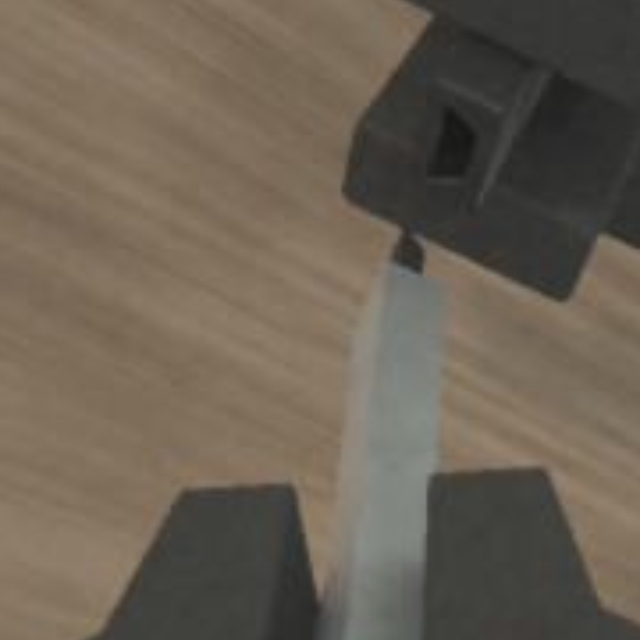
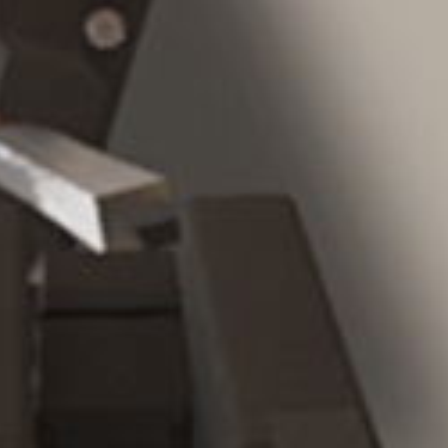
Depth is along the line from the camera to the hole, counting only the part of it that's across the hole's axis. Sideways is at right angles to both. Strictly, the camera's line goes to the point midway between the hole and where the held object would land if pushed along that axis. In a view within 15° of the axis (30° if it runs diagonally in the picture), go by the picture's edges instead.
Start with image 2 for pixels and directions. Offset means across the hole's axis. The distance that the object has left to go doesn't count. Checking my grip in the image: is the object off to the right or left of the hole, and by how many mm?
Right, 4.7 mm
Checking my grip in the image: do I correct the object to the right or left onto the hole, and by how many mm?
Left, 4.7 mm
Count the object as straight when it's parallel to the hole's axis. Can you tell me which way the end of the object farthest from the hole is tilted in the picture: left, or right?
Left
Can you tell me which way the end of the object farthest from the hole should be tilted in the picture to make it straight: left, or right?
Right
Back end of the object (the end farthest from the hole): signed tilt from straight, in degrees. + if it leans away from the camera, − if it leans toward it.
14.8°
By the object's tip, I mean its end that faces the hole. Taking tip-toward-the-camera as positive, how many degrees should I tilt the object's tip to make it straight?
-14.8 degrees
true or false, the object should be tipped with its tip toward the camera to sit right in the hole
false
